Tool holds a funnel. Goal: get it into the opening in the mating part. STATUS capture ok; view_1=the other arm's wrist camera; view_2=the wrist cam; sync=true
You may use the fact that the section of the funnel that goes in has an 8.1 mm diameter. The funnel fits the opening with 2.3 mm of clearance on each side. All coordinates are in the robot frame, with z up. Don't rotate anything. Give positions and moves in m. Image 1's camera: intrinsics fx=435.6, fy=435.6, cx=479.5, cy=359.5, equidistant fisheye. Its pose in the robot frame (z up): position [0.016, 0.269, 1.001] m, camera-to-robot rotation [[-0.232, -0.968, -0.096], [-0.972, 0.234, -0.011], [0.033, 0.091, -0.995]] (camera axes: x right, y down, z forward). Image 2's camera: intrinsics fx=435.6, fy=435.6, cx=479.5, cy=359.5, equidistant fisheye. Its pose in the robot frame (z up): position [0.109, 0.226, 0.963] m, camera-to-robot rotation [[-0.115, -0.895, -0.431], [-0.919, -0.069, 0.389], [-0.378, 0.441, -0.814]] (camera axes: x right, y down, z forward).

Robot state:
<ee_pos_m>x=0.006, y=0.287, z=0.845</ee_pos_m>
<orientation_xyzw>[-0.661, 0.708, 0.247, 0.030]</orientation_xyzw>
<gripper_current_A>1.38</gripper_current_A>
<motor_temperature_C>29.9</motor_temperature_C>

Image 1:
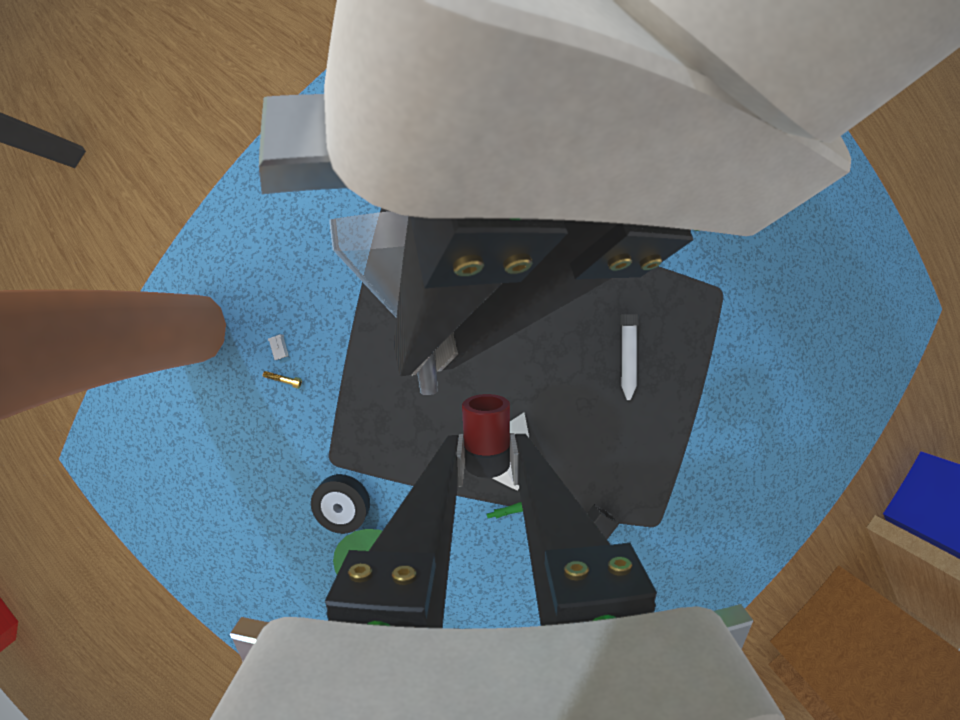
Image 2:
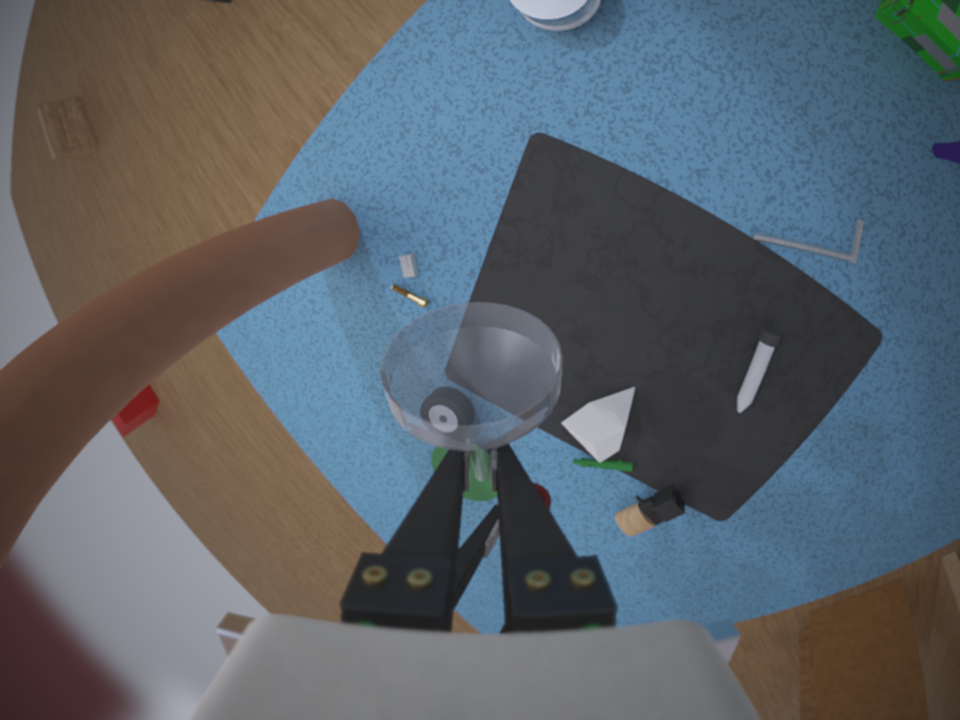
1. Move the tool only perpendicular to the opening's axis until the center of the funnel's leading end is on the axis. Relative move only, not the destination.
x=-0.004, y=-0.020, z=0.002
